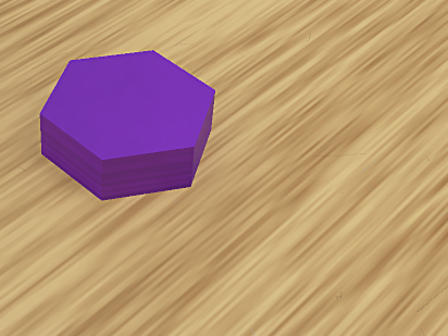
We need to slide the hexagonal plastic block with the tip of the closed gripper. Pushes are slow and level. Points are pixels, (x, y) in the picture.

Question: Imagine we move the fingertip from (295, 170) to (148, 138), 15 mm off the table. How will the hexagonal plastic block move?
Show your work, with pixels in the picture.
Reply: In the picture, it goes mostly left.
The center of mass is at (128, 122). Projected to the push's height, it's at (129, 113).
The push's line passes below the center of mass.
Pushing left, below the center of mass, turns it clockwise.
Answer: It slides, and turns clockwise by about 15° (seen from above).
